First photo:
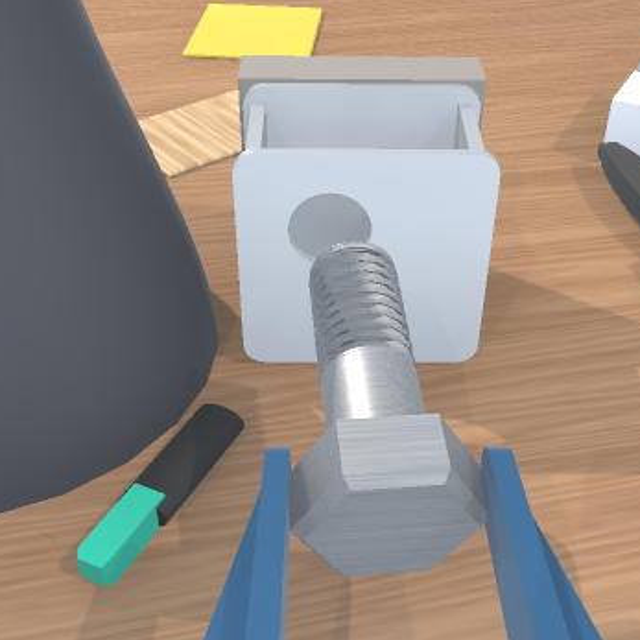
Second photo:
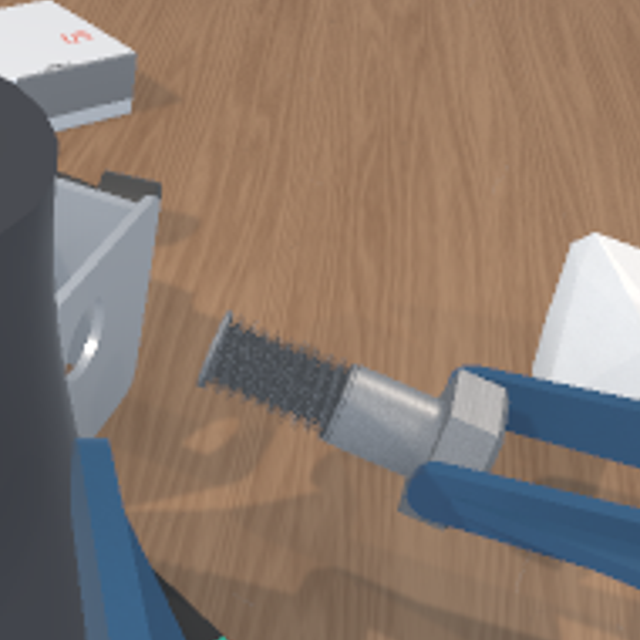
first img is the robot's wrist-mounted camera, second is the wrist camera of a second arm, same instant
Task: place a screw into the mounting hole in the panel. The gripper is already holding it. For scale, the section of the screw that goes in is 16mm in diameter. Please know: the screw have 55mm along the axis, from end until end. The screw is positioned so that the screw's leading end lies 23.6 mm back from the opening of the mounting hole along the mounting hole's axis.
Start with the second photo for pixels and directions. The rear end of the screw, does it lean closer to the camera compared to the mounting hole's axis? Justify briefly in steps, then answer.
If it were straight, the screw would be seen about 79° from end-on
It's seen about 87° from end-on
Its rear end leans 87 - 79 = 8° farther from the camera, so its tip points closer to the camera
Final answer: No
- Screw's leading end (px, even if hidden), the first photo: [352, 273]
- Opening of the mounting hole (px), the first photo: [329, 230]
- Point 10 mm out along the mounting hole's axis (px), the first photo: [330, 257]
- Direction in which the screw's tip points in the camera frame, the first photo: [-0.10, -0.74, 0.67]
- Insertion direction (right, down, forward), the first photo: [-0.02, -0.64, 0.77]
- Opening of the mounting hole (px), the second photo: [85, 339]
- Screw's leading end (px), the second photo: [212, 347]
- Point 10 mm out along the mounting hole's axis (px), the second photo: [133, 357]
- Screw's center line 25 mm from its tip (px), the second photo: [336, 400]
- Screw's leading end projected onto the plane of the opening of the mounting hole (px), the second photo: [96, 306]
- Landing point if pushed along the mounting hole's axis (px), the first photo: [349, 206]
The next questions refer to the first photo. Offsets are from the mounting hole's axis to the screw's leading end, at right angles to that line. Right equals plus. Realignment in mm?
-4.0 mm
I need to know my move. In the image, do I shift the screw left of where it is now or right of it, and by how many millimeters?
Left of it, 4.0 mm
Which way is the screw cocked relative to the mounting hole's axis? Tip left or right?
Left
